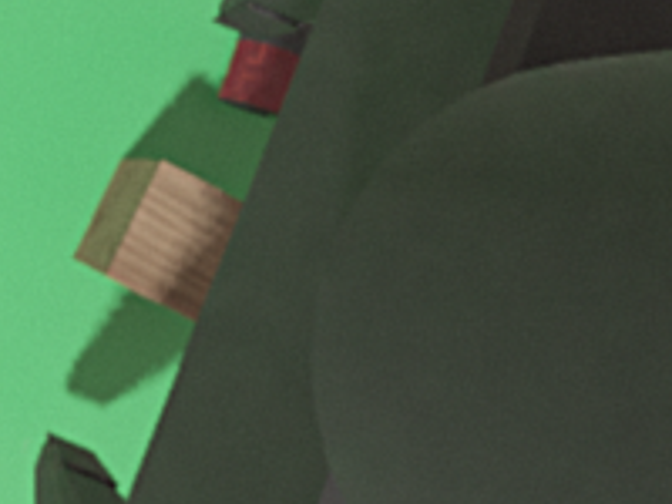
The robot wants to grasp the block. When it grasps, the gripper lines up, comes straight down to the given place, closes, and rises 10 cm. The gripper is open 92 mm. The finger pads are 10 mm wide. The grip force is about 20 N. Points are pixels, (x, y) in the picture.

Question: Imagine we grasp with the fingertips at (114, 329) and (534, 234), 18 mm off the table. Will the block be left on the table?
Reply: Yes
